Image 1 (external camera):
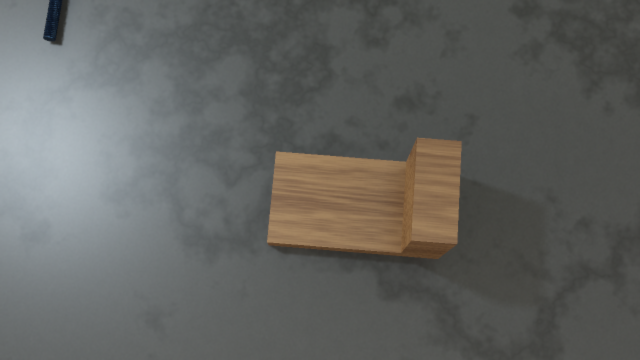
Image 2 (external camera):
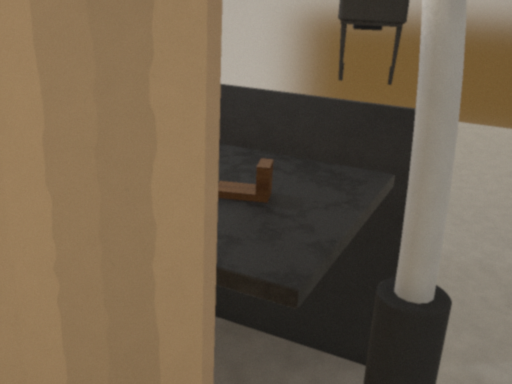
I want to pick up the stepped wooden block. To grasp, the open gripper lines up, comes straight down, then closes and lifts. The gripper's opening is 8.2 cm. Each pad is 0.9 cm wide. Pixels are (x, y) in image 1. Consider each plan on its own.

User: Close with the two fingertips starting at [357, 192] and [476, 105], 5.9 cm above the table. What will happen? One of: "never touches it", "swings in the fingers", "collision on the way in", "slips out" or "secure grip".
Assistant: slips out

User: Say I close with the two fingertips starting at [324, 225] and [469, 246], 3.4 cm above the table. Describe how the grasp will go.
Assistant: It's held firmly, and lifts cleanly.

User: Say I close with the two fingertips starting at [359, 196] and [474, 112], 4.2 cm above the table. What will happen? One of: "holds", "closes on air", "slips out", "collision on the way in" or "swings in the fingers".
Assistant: slips out
